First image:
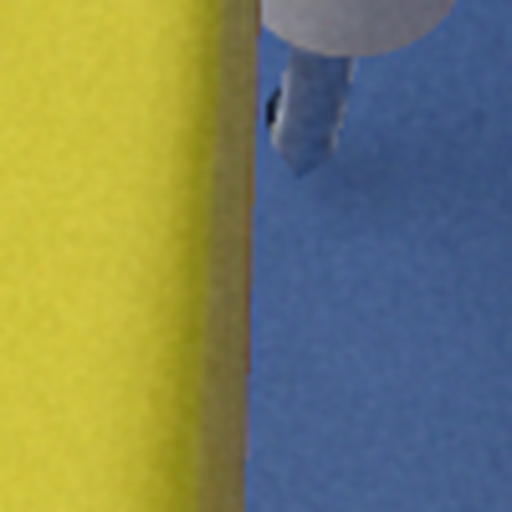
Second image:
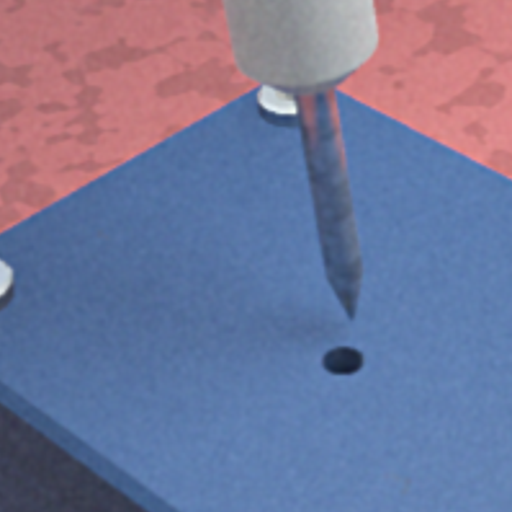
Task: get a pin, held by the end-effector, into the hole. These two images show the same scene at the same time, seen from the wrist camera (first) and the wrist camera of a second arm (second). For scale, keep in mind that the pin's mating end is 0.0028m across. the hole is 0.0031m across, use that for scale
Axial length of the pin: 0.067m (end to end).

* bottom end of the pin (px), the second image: [352, 318]
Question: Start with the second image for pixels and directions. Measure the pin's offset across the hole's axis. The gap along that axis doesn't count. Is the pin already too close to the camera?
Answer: No
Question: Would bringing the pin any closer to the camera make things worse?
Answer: No
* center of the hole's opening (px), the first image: [300, 113]
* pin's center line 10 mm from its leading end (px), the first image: [318, 78]
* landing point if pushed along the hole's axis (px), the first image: [298, 185]
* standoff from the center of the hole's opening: 1.2 mm
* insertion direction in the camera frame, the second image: [0.00, 0.84, 0.54]
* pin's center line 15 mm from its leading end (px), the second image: [322, 145]
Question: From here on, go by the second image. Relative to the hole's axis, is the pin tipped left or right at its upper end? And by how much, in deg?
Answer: 6.5 degrees left
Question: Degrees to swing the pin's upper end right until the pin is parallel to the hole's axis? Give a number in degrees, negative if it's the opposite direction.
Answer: 6.5
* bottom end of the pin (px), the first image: [297, 174]
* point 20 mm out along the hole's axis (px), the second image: [336, 128]
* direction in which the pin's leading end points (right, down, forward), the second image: [0.12, 0.85, 0.52]
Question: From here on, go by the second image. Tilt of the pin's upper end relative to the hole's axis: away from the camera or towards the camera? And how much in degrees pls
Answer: 1.5 degrees away
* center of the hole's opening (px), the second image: [343, 360]
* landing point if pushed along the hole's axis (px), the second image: [352, 330]
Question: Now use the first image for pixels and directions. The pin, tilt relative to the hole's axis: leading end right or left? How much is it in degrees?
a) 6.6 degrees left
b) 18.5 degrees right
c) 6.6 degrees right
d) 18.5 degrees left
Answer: a
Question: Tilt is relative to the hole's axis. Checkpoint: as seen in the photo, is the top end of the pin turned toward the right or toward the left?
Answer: right
